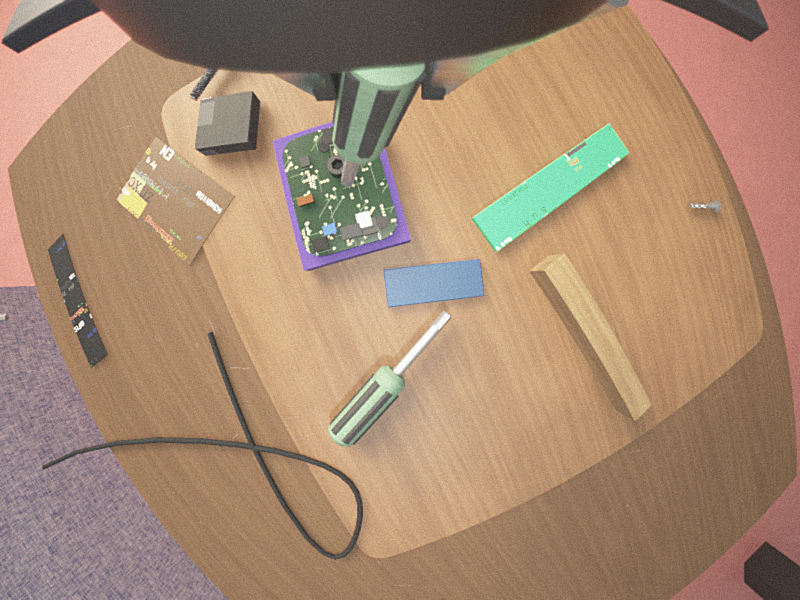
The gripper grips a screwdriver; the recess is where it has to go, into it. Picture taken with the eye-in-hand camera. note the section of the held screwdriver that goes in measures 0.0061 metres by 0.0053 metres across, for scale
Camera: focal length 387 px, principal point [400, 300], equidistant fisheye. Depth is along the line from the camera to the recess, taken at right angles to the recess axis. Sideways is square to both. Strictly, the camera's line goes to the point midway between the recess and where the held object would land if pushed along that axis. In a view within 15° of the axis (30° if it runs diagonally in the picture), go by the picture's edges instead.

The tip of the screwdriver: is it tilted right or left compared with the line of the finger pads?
left

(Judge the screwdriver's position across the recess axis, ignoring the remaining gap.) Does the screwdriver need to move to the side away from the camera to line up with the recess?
Yes

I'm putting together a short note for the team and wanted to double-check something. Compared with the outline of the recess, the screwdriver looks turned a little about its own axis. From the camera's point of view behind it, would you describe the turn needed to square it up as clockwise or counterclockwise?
Counterclockwise

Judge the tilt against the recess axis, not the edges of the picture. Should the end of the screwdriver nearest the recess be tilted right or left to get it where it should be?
right

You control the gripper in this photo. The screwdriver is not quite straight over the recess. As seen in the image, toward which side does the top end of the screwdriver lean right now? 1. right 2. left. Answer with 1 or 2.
1
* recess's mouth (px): [337, 164]
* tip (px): [347, 181]
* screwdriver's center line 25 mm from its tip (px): [352, 162]
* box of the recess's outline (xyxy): [331, 158, 343, 169]
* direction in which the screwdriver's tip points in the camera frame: [-0.22, 0.01, 0.98]
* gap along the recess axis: 31 mm
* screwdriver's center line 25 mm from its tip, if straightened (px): [339, 165]
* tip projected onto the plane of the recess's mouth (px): [354, 195]
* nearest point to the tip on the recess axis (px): [327, 145]
